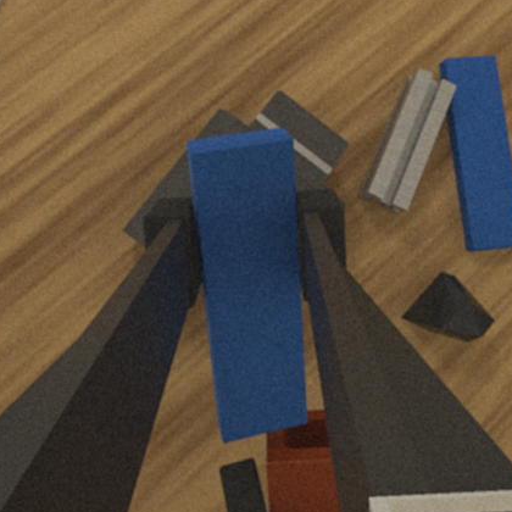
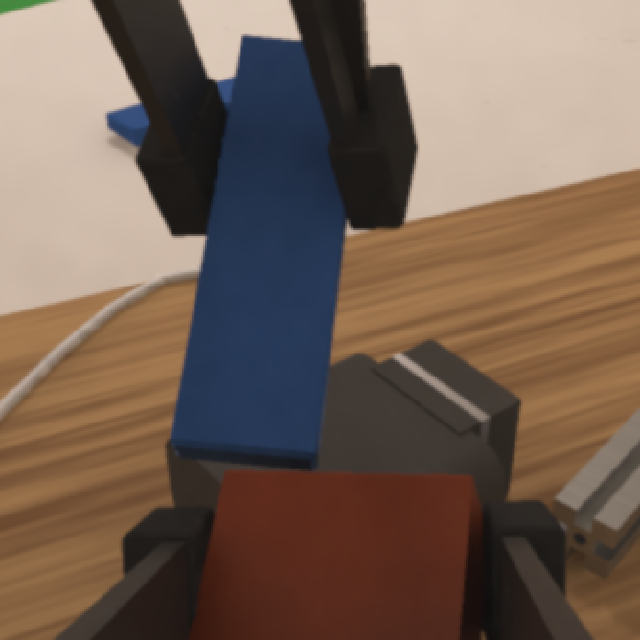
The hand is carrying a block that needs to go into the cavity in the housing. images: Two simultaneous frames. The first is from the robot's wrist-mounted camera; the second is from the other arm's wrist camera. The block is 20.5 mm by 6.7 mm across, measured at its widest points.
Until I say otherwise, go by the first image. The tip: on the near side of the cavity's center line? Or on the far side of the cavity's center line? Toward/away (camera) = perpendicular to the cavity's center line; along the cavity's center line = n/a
near side
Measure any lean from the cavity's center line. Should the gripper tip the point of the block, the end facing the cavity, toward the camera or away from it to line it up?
Toward the camera
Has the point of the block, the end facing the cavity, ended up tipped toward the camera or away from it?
Away from it
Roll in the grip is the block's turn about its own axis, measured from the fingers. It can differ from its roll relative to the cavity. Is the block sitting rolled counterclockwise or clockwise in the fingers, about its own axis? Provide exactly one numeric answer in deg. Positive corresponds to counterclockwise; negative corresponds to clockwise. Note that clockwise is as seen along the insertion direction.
14.3
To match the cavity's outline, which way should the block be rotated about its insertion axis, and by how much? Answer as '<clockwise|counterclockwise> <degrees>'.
clockwise 14.3
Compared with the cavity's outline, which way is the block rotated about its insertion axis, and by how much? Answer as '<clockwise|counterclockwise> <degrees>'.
counterclockwise 14.3
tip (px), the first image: [262, 425]
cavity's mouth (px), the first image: [334, 432]
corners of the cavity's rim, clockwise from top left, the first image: [283, 421], [380, 416], [387, 444], [284, 449]
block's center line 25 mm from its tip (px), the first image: [255, 337]
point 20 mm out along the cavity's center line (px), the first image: [331, 358]
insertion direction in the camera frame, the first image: [0.06, 0.97, 0.24]
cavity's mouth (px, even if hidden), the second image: [361, 503]
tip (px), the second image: [244, 458]
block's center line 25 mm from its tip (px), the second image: [267, 302]
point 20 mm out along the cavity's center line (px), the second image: [378, 378]
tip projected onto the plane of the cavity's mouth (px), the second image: [237, 490]
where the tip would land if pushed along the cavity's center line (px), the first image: [264, 443]
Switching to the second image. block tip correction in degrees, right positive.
-2.6
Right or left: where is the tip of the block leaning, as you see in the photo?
right
